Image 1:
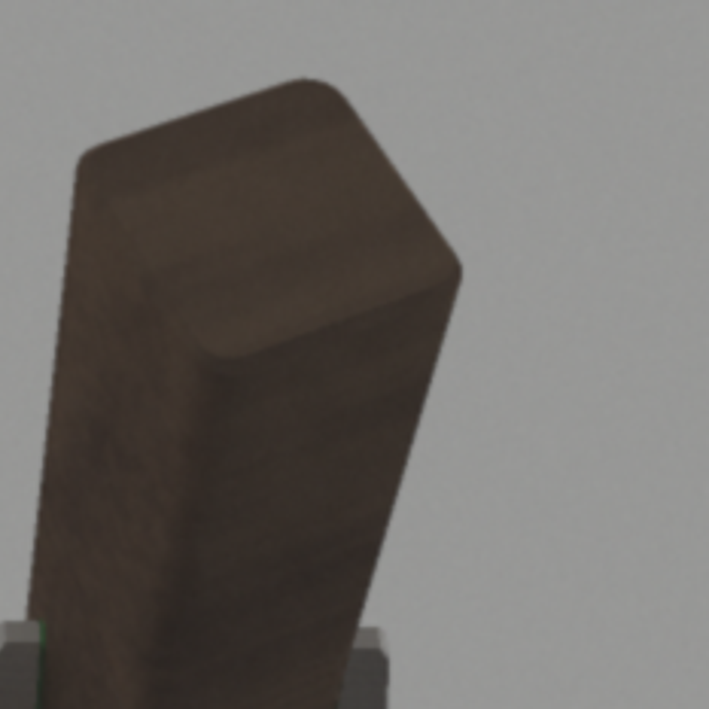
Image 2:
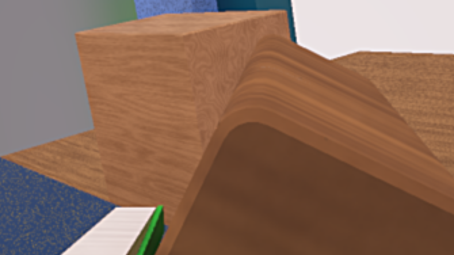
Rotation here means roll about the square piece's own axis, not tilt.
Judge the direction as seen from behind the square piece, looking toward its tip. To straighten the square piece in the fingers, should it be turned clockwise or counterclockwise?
counterclockwise
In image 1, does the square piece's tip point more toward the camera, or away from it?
toward
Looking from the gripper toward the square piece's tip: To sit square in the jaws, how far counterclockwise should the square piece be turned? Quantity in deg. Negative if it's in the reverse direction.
26
